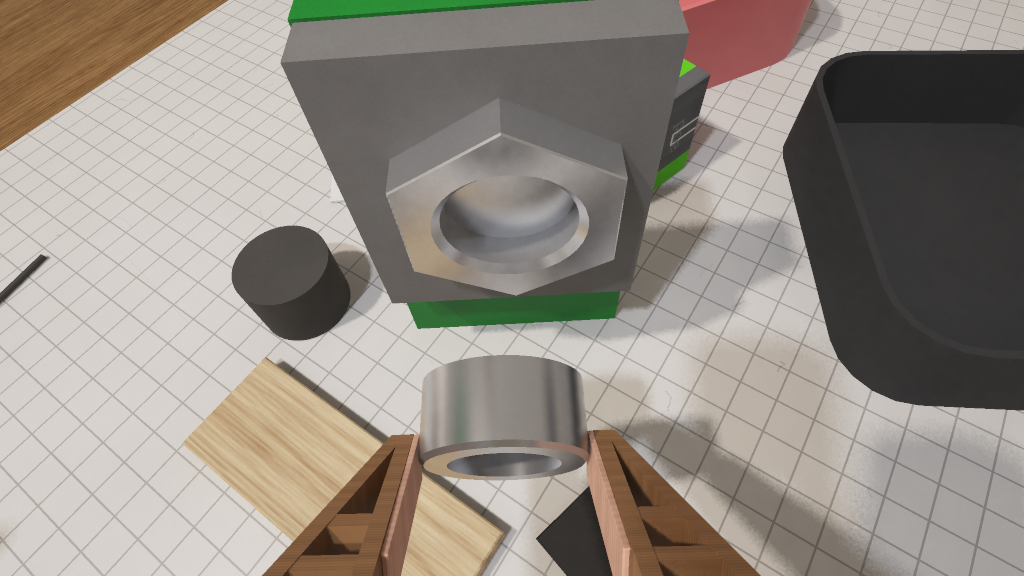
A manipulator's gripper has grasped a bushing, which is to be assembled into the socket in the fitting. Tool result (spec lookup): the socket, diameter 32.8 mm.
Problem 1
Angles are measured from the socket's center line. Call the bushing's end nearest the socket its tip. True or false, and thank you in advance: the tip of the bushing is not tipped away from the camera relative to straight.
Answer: True
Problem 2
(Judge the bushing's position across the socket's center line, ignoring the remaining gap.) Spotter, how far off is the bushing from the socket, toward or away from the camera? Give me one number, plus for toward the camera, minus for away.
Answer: -3 mm
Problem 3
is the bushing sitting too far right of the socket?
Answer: no
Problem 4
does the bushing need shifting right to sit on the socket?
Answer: yes
